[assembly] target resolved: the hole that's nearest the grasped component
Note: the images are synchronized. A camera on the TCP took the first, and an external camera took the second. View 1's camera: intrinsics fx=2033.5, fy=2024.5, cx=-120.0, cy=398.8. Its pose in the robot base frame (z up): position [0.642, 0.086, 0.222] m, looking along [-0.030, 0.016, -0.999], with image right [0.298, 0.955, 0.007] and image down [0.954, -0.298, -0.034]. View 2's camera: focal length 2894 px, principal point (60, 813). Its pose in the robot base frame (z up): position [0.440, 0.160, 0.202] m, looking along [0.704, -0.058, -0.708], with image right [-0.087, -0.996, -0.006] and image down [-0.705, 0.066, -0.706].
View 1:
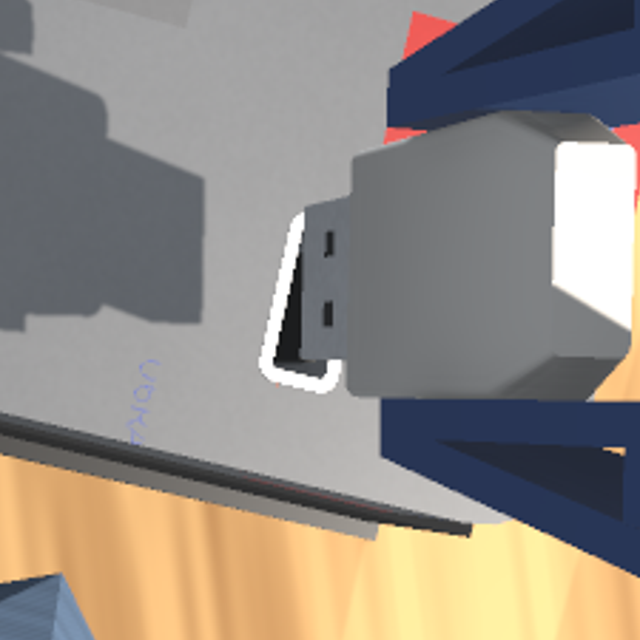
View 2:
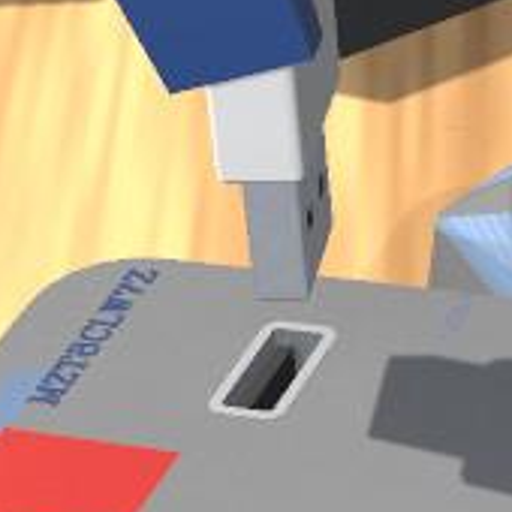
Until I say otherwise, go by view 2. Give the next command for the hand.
Twist the grasped component 12° clockwise, as seen from its back end. Shift the grasped component 2.9 mm left and 1.6 mm away from the camera. Then guide it straight in.
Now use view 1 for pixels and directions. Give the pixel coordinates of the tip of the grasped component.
(328, 283)
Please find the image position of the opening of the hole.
(314, 302)
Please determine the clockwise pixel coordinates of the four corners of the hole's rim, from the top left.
(303, 224), (356, 237), (324, 380), (271, 367)
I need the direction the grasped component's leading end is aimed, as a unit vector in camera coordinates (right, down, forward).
[-0.16, -0.01, 0.99]
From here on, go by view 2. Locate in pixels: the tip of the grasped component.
(295, 262)
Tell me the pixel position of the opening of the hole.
(273, 369)
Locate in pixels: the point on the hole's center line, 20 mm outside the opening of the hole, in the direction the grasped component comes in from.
(247, 161)
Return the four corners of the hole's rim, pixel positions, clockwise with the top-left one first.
(274, 327), (325, 334), (271, 412), (219, 405)
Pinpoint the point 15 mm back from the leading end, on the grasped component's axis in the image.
(277, 97)
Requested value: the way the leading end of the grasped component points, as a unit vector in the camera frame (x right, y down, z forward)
[0.15, 0.75, 0.65]
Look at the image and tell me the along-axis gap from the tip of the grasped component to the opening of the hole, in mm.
11.1 mm
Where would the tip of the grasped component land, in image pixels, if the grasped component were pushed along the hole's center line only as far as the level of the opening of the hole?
(307, 375)
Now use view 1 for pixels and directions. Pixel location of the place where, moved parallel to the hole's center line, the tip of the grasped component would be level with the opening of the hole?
(278, 290)
